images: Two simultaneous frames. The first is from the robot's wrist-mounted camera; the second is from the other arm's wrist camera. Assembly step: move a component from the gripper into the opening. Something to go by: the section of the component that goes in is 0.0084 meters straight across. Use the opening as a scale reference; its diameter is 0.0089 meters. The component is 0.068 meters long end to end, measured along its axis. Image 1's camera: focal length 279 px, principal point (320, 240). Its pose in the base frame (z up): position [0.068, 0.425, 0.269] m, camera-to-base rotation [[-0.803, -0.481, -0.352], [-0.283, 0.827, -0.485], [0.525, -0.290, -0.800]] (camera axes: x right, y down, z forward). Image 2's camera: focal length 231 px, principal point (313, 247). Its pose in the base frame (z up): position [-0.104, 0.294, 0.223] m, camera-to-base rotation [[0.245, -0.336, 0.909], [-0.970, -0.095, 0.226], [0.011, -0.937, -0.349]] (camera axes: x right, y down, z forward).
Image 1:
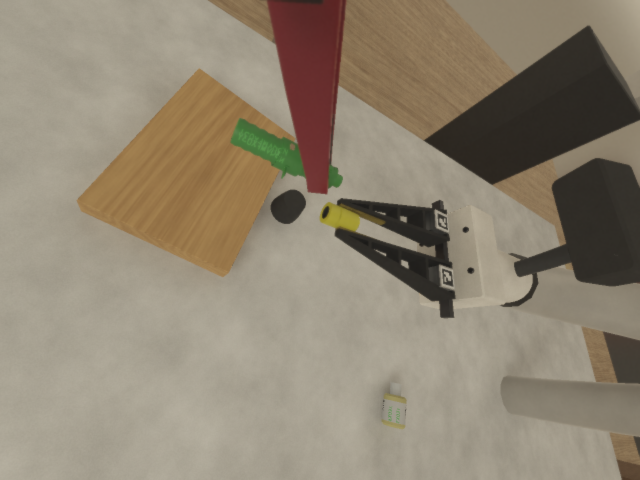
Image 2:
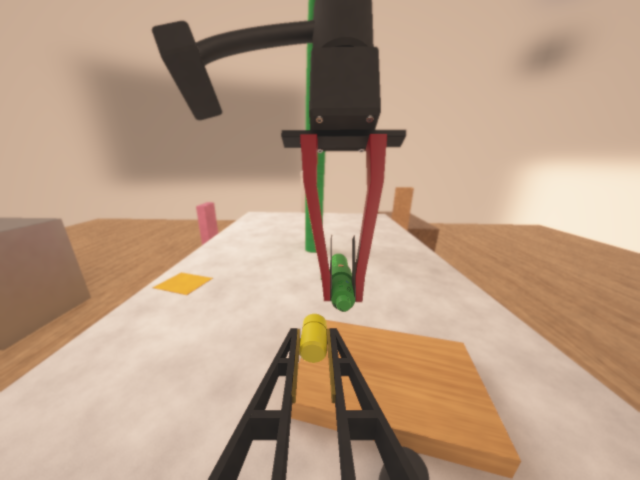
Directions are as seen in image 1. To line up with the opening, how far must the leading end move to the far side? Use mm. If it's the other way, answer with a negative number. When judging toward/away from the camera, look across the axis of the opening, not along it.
+0.2
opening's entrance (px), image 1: (325, 212)
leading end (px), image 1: (339, 181)
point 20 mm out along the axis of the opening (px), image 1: (298, 201)
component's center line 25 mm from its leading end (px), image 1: (305, 165)
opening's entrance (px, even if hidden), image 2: (314, 323)
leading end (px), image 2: (343, 306)
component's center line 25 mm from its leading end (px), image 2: (341, 285)
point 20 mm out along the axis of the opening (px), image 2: (316, 304)
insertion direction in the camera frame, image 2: [-0.05, 0.35, -0.94]
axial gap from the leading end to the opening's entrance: 0.2 mm
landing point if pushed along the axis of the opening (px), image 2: (343, 306)
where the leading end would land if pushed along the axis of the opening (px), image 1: (339, 181)
